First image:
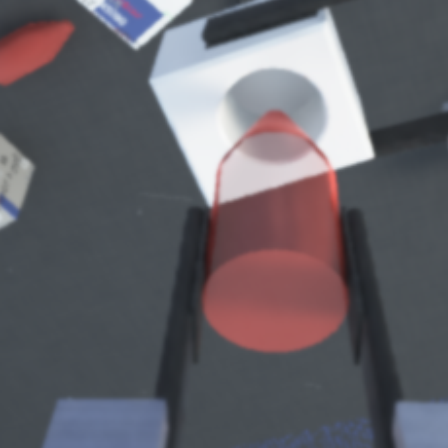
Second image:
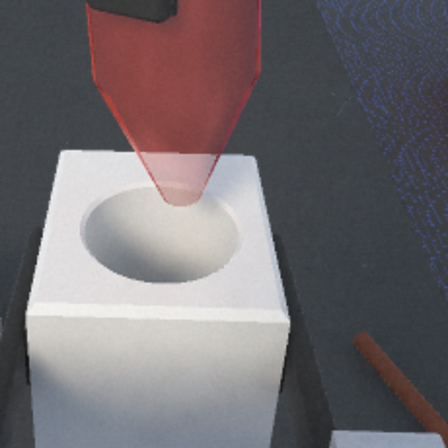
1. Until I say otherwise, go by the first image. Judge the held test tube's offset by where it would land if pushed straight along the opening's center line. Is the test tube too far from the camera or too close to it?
Too close to the camera, by 3.5 mm.
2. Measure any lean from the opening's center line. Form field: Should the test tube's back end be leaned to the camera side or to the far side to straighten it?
The back end should be leaned 5.5° to the camera side.
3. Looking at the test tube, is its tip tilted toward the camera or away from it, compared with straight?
toward
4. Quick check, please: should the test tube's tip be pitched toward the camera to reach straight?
No
